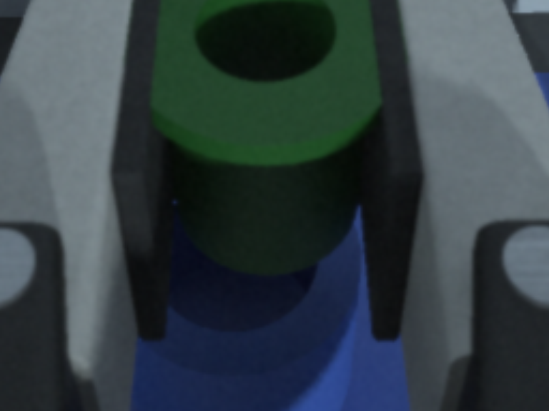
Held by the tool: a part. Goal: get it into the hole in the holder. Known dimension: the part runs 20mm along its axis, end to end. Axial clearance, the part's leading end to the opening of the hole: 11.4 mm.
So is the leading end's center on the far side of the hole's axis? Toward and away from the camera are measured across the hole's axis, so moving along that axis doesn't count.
no
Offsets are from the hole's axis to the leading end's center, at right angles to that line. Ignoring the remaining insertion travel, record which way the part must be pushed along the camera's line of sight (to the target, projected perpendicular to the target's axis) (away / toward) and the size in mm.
Away, 1.6 mm
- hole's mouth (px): (234, 251)
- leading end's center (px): (266, 191)
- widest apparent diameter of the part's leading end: 183 px
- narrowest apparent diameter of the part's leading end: 155 px
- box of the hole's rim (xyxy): [149, 181, 318, 331]
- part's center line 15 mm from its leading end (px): (265, 71)
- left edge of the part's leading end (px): (175, 194)
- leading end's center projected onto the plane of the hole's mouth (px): (267, 266)
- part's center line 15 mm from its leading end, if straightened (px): (265, 71)
